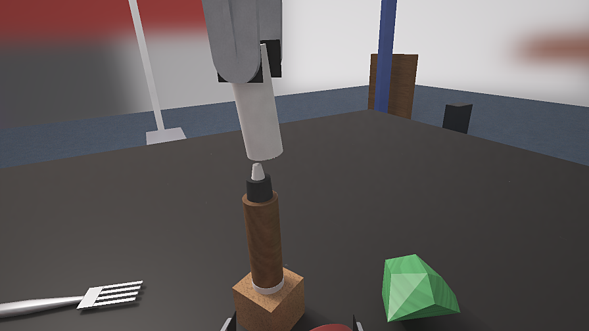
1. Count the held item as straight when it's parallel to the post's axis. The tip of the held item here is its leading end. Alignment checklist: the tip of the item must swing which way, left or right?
left
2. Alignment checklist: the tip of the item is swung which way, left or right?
right
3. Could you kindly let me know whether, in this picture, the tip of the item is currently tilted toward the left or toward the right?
The tip is tilted toward the right.
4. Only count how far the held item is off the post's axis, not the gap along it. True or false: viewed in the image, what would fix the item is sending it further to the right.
False
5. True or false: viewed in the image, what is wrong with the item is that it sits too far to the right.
True
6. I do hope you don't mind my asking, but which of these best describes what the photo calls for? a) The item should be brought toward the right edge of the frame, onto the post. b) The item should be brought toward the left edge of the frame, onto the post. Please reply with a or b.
b
